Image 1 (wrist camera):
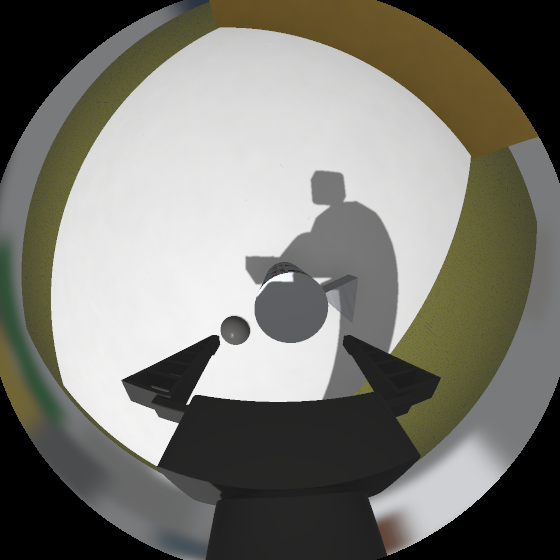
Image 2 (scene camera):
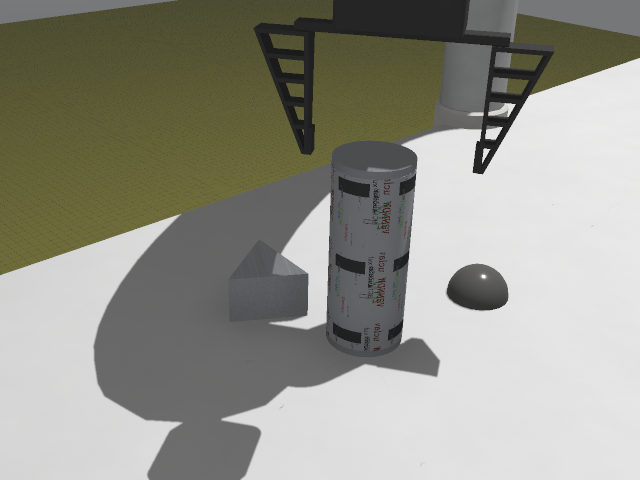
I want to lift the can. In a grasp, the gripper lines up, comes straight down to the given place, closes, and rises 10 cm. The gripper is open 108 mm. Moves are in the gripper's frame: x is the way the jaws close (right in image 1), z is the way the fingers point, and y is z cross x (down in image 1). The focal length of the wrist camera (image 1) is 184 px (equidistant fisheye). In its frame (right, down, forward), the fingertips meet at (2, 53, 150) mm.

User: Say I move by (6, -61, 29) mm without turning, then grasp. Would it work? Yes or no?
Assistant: No

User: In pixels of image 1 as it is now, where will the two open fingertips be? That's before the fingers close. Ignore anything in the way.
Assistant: (230, 267) and (344, 268)

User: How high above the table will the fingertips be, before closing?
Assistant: 89 mm
